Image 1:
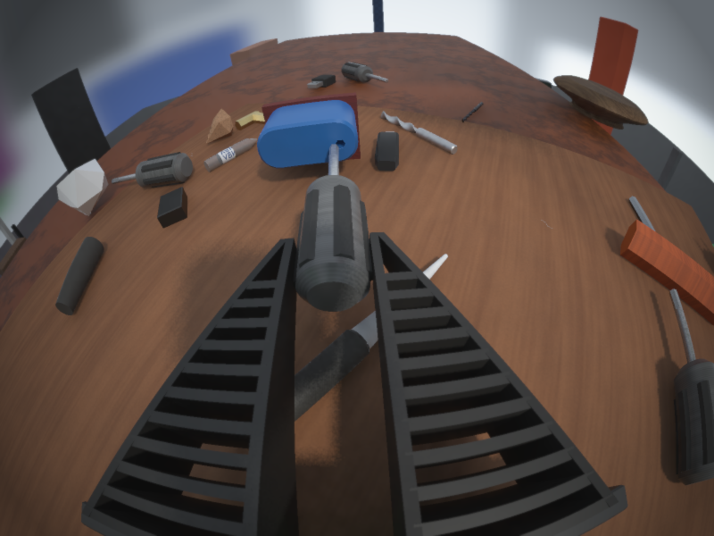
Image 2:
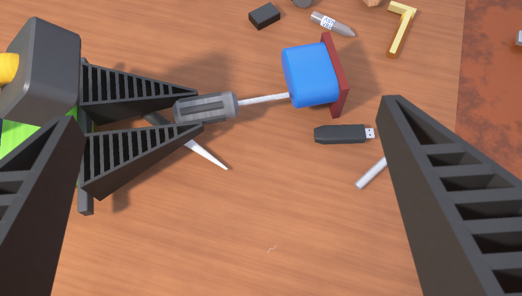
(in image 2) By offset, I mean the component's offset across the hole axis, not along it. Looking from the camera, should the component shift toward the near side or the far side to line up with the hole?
Near side
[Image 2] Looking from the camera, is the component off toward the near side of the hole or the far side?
Far side
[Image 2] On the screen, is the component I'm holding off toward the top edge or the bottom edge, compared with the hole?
top
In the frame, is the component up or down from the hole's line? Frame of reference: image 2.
It's up from the line in the frame.
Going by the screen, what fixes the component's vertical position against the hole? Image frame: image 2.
Bring it lower
